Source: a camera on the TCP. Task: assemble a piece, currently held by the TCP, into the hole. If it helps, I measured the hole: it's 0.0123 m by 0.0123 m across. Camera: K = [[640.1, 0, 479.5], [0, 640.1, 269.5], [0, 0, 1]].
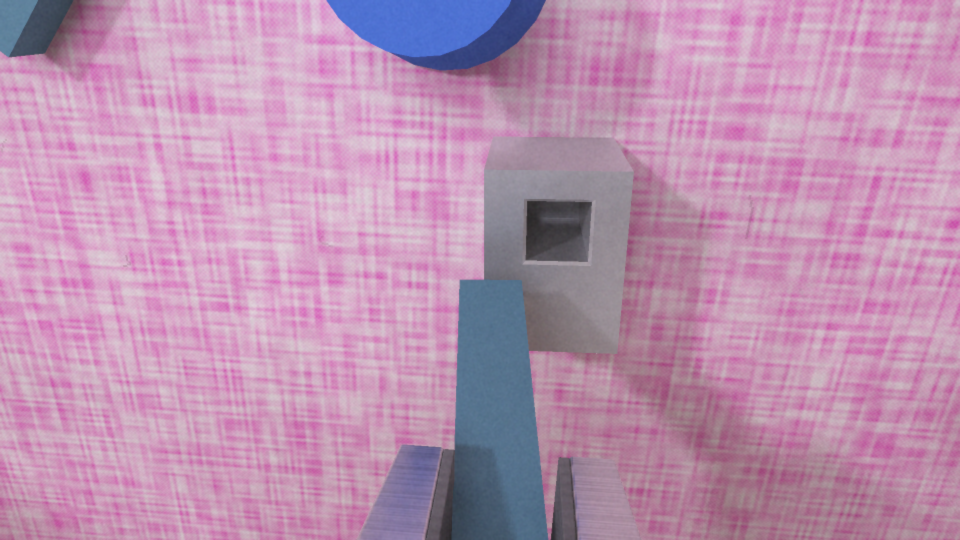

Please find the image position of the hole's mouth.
[558, 232]
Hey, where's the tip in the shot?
[489, 304]
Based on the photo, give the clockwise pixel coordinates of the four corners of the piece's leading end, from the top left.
[459, 279], [521, 280], [518, 327], [459, 326]
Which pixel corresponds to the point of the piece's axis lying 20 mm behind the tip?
[492, 380]
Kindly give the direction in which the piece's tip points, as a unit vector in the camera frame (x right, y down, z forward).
[-0.01, -0.58, 0.82]
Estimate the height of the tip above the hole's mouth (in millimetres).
10.1
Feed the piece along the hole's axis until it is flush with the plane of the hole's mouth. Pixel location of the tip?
[492, 282]
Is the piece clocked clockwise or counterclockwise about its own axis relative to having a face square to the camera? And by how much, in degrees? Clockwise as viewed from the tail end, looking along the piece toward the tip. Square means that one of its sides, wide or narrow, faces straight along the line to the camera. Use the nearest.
3 degrees clockwise
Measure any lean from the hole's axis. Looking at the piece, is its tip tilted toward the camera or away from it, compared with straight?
toward
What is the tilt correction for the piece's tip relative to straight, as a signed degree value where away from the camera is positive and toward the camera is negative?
+12°
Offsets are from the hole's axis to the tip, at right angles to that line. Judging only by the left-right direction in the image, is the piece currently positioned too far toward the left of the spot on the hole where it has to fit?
Yes
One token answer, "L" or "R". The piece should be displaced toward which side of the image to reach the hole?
R
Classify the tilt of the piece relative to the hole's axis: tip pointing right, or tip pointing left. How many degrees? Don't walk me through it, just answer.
5 degrees left
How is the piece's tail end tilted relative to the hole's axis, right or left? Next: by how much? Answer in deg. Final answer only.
5 degrees right
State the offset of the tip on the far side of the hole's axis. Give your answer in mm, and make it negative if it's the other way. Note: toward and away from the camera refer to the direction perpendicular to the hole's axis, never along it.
10.9
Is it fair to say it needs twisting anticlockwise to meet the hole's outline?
Yes
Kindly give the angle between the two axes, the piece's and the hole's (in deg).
13
